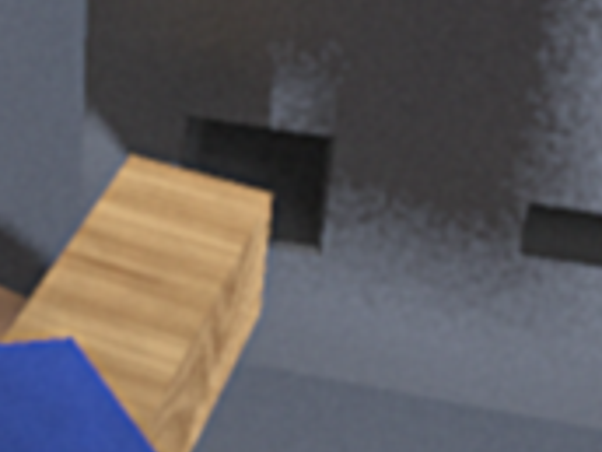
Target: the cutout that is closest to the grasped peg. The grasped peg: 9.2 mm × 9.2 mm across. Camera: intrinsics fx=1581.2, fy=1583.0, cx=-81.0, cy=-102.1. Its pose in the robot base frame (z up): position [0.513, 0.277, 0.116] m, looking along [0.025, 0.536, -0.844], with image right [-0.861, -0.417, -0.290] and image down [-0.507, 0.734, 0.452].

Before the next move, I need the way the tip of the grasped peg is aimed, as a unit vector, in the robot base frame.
[-0.18, -0.06, -0.98]
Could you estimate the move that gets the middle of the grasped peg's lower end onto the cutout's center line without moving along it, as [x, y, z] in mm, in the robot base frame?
[-3.4, 0.6, 0.0]
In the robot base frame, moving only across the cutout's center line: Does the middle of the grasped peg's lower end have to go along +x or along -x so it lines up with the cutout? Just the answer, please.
-x
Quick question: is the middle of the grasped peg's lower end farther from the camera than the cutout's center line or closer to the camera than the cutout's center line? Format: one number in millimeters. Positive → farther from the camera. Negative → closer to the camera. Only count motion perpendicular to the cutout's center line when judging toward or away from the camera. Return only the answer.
-1.8
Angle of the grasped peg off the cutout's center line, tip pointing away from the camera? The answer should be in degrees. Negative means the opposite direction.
+1
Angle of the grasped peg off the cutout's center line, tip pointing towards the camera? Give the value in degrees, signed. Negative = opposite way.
-1
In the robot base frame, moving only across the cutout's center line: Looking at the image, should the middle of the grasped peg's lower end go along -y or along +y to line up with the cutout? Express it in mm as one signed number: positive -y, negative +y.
-0.6
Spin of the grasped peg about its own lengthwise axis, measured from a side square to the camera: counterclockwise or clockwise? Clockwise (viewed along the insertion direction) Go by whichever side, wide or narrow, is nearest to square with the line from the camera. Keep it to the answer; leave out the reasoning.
counterclockwise
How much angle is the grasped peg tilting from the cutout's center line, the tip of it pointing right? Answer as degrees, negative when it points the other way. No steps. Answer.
+11
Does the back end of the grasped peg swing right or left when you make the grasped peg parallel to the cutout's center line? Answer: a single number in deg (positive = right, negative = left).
+11
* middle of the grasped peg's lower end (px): (197, 230)
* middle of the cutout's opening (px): (251, 186)
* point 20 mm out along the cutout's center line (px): (213, 393)
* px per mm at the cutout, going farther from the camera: 11.6
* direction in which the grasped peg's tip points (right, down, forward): [0.47, -0.40, 0.79]
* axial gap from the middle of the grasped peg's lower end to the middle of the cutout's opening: 8.2 mm
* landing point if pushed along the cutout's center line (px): (213, 155)
